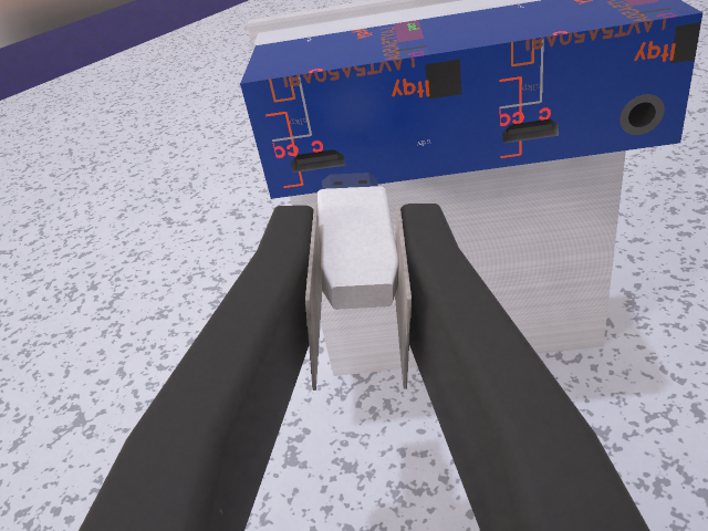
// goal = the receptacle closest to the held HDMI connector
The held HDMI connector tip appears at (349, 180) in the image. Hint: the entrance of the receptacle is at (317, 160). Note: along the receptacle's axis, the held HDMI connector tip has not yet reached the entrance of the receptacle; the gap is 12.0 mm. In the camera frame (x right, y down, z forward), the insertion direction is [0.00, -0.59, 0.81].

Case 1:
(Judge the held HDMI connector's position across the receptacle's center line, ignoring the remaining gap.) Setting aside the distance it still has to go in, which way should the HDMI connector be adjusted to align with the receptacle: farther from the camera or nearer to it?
Farther
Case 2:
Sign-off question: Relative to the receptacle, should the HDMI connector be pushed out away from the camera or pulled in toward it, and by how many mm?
Out away from the camera, 1.1 mm
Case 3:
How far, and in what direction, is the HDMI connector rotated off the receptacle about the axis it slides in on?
8 degrees clockwise
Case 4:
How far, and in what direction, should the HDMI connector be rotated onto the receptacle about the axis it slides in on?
8 degrees counterclockwise
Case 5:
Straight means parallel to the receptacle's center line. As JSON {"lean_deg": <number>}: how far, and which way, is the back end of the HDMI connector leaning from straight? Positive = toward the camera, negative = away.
{"lean_deg": -6}
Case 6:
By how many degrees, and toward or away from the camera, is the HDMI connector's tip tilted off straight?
6 degrees, toward the camera.
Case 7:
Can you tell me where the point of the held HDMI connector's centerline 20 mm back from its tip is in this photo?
(354, 229)
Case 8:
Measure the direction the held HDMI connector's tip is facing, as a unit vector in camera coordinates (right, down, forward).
[-0.07, -0.67, 0.74]
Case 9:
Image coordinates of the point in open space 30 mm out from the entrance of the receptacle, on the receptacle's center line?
(311, 219)
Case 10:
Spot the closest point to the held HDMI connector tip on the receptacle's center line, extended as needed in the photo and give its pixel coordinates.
(315, 182)
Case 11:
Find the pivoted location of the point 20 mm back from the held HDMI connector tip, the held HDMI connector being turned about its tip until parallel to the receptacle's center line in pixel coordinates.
(349, 222)
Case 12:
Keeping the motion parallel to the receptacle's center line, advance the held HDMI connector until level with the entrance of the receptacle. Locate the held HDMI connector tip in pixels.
(349, 159)
